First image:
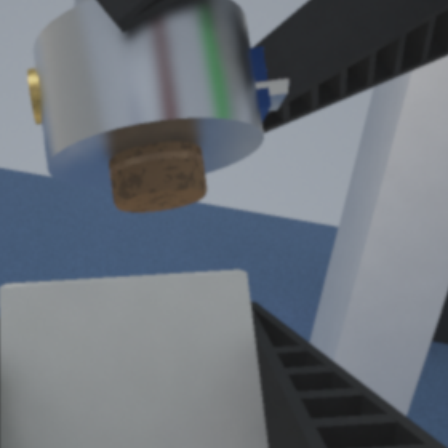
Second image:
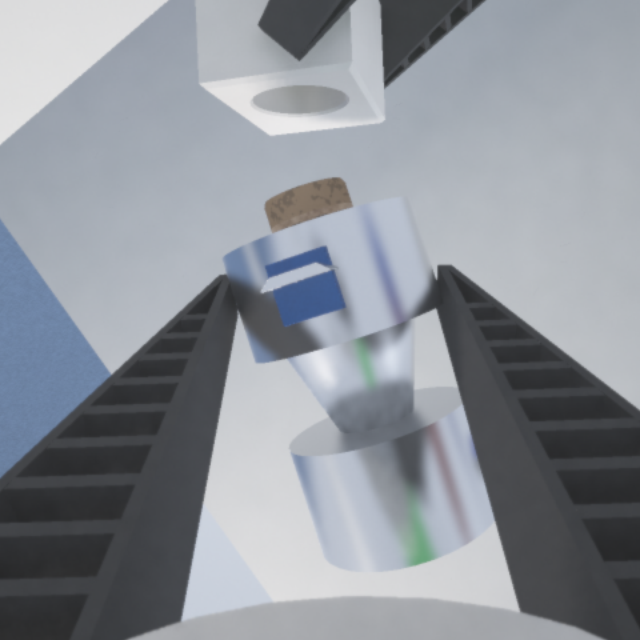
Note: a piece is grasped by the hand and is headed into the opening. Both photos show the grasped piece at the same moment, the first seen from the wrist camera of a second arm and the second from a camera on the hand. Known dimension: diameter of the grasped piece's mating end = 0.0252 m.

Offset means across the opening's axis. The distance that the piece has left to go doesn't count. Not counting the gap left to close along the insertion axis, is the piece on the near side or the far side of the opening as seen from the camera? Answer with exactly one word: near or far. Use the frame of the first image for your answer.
near
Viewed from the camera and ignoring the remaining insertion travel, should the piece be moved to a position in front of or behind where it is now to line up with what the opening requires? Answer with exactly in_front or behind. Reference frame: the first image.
behind
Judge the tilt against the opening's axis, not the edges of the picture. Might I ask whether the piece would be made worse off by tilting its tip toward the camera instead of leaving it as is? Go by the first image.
No
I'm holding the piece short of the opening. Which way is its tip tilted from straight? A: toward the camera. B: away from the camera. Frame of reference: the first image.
B
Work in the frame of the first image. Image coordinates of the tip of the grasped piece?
x=161, y=201
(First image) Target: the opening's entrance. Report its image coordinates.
x=146, y=304
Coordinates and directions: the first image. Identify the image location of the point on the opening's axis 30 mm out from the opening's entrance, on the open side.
x=138, y=200
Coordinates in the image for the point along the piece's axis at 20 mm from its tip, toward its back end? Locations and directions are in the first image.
x=151, y=128
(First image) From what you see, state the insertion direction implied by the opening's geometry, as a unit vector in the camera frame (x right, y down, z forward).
[0.06, 0.95, -0.32]
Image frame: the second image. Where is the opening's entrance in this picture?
x=299, y=102
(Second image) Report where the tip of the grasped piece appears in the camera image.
x=303, y=191
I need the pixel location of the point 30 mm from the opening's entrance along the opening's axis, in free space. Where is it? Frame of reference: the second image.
x=304, y=200
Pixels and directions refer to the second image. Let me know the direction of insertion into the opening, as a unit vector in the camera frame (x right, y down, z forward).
[-0.04, -1.00, 0.00]
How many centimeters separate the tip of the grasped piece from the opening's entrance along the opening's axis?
2.8 cm
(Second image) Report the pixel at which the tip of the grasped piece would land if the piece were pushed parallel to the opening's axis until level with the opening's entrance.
x=299, y=96
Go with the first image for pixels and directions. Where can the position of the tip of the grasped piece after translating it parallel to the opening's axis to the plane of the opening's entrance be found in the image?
x=169, y=301
